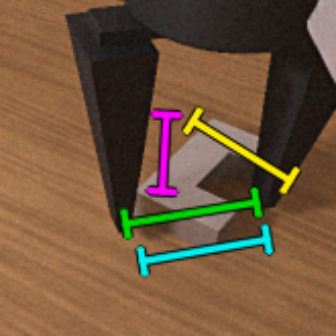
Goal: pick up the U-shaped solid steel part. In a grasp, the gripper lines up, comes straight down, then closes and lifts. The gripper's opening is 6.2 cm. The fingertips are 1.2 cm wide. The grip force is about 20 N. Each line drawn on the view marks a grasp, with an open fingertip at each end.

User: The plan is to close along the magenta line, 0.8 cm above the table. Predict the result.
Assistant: A finger hits the U-shaped solid steel part on the way in.
